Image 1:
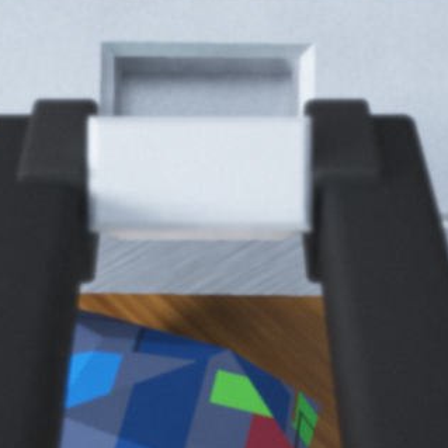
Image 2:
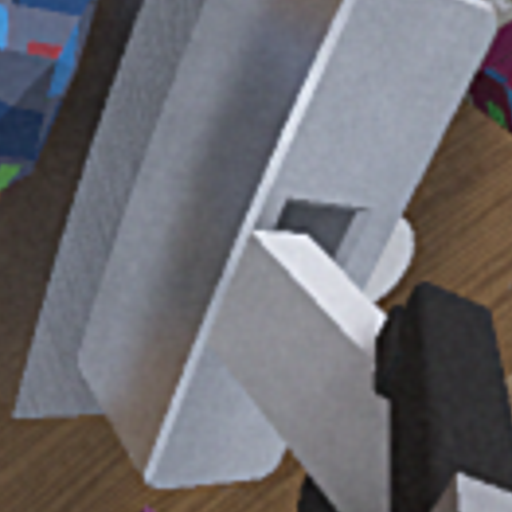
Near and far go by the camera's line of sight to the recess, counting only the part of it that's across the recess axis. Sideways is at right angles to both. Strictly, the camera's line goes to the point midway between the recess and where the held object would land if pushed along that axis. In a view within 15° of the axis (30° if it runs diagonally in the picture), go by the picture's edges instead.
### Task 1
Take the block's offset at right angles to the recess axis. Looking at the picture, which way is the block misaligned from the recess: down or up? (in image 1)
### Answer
Down
